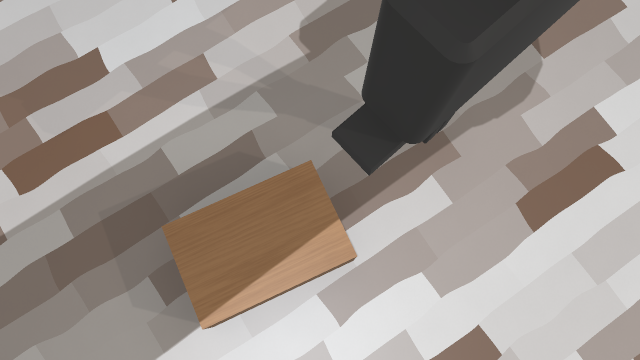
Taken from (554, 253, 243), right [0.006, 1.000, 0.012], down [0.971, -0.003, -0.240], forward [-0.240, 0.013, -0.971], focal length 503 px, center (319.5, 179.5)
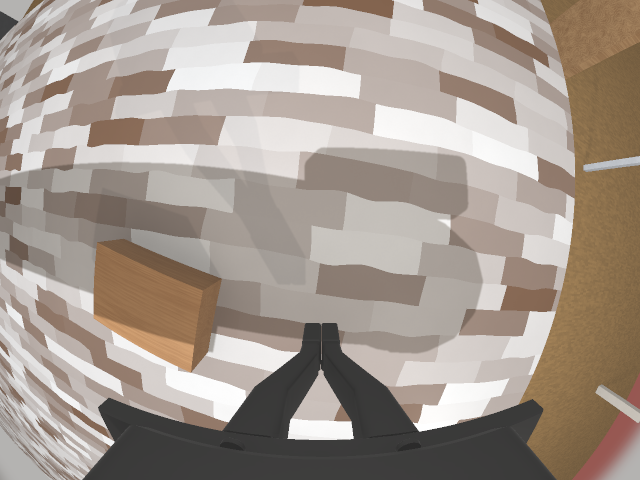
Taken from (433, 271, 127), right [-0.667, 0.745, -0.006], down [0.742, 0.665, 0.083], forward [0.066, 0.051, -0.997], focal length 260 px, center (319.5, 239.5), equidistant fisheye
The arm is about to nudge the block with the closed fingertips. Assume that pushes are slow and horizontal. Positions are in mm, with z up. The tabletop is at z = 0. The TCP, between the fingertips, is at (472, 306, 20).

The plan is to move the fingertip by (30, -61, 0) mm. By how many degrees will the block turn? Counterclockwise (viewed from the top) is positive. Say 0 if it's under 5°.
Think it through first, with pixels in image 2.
The push goes from (321, 337) to (182, 293).
In image 2, it goes mostly left.
The center of mass is at (150, 301). Projected to the push's height, it's at (142, 305).
The push's line passes above the center of mass.
Pushing left, above the center of mass, turns it counterclockwise.
Answer: 14

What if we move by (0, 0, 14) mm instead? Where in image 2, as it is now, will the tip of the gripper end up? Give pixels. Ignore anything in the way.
(321, 351)

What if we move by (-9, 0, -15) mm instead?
(333, 311)
